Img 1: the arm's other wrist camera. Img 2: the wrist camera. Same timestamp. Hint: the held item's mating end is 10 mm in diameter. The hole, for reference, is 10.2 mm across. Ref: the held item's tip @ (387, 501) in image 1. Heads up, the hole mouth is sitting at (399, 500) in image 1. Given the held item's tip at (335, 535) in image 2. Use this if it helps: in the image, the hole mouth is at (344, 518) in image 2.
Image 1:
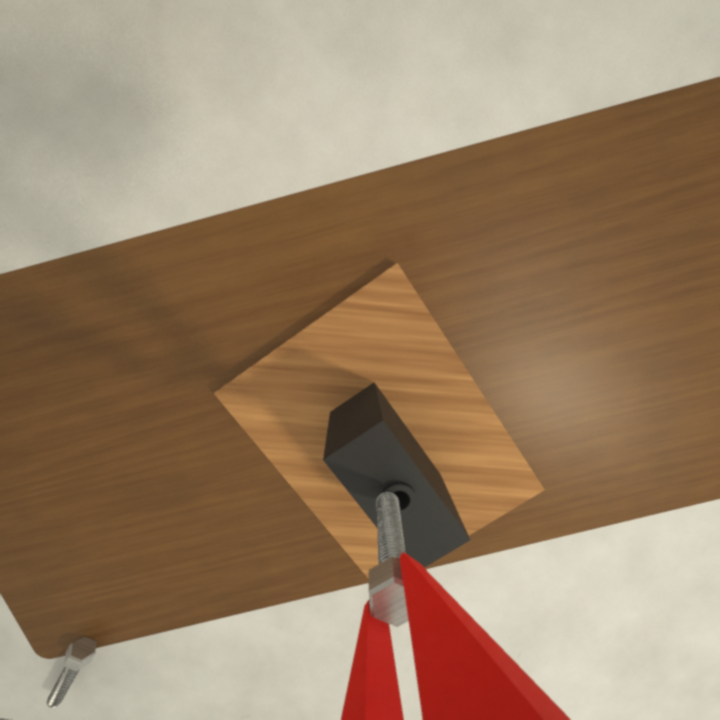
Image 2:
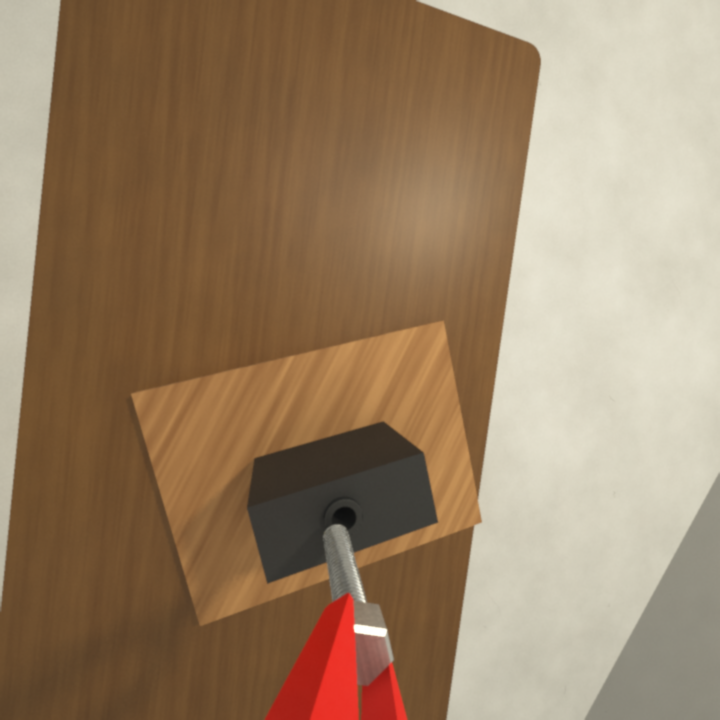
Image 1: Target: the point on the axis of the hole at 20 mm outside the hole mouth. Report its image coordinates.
(405, 530)
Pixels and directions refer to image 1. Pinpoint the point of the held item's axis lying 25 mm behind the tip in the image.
(390, 539)
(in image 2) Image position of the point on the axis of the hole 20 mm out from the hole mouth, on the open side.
(354, 546)
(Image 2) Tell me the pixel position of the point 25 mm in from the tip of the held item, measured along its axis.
(344, 579)
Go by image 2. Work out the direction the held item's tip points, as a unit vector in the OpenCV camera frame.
[-0.18, -0.10, 0.98]
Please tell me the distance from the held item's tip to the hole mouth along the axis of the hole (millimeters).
3.7
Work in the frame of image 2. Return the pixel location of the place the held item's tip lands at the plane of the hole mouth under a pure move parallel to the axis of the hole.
(334, 530)
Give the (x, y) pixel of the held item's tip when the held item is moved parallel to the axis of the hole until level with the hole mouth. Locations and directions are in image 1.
(386, 496)
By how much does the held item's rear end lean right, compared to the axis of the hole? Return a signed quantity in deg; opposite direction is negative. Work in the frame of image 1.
-3
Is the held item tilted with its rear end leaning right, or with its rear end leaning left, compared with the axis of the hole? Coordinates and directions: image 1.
Left
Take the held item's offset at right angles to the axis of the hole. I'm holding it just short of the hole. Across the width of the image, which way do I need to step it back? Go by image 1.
To the right.
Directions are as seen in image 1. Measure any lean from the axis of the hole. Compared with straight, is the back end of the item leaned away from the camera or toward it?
Toward the camera
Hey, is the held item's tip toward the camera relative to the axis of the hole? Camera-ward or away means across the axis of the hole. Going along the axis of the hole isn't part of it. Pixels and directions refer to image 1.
Yes
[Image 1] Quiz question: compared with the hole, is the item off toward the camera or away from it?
Toward it
